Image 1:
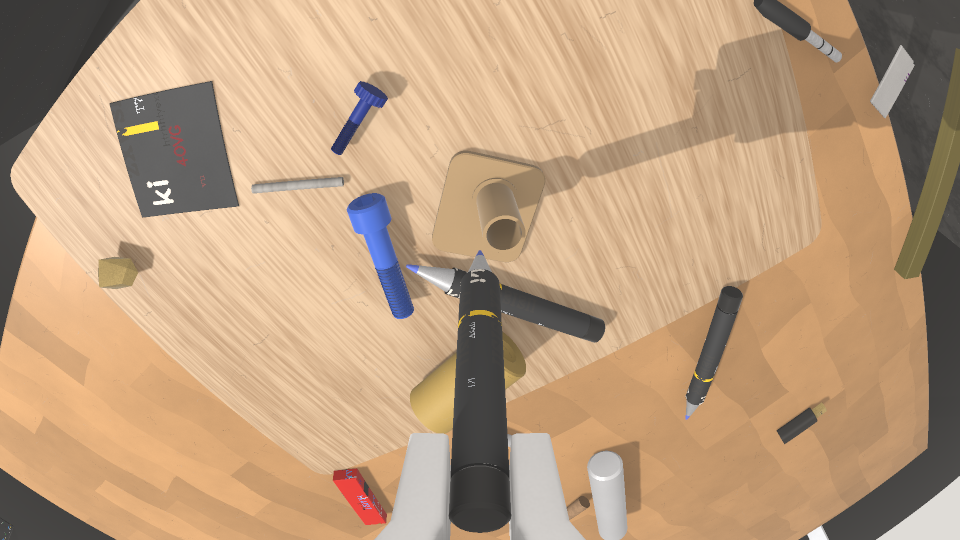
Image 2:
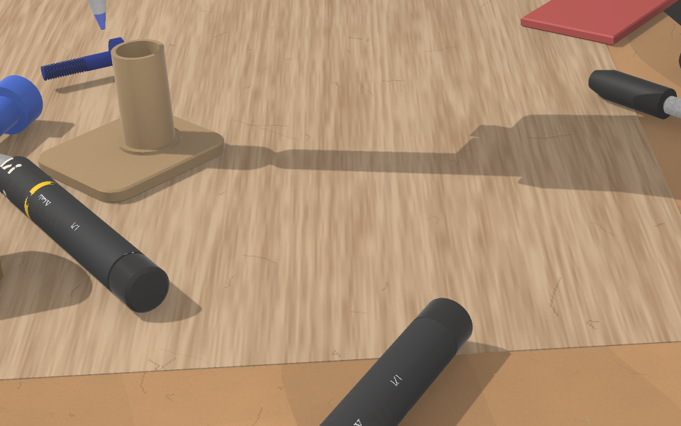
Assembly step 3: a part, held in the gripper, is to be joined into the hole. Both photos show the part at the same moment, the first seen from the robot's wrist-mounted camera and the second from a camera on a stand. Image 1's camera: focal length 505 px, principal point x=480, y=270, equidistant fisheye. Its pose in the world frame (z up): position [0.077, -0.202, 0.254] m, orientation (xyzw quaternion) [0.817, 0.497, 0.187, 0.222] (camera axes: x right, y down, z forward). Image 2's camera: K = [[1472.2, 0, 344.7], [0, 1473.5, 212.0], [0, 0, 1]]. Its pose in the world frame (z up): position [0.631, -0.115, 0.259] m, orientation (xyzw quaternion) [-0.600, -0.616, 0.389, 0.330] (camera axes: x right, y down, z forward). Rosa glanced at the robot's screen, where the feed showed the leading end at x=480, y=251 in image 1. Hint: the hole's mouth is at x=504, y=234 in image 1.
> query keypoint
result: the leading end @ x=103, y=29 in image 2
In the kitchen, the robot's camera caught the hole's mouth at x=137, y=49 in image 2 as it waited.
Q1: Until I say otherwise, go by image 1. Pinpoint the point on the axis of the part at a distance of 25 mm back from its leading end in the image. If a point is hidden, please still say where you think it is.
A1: x=480, y=287

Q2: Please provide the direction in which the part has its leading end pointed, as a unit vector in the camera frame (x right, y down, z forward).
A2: [0.00, -0.55, 0.84]

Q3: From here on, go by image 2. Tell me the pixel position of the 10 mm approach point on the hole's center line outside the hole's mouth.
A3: x=133, y=21

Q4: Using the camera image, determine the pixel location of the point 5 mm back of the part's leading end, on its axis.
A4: x=100, y=14

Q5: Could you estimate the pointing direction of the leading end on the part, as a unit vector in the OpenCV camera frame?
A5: [0.13, 0.89, 0.44]

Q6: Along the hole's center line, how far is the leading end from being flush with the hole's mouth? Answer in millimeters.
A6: 6.9 mm

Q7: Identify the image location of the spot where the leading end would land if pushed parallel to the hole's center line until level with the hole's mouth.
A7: x=105, y=48

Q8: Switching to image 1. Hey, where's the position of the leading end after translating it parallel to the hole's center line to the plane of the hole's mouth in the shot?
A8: x=478, y=242

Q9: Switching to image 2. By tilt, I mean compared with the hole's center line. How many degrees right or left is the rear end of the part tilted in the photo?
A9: 4° left.

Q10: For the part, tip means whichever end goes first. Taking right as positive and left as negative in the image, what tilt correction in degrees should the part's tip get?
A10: -4°

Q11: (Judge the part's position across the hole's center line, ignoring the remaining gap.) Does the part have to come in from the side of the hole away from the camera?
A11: Yes

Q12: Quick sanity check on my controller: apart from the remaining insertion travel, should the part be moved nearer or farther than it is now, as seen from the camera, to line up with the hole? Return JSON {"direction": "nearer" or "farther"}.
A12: {"direction": "nearer"}

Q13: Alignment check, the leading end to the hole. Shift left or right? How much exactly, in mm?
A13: 10.3 mm right
